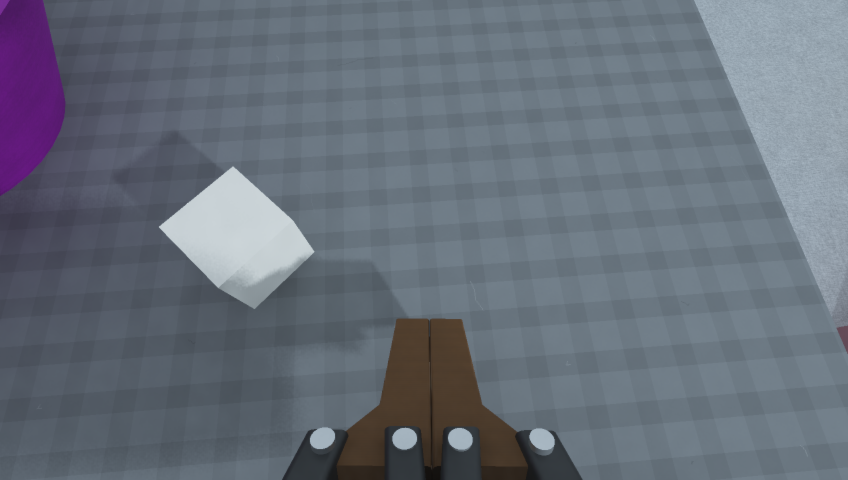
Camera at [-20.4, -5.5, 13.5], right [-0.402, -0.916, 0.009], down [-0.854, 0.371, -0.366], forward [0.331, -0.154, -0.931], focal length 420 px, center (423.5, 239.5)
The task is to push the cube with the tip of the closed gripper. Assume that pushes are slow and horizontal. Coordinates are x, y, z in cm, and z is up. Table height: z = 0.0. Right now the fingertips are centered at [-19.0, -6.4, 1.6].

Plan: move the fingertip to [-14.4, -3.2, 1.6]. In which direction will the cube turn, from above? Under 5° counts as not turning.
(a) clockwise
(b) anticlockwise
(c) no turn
b
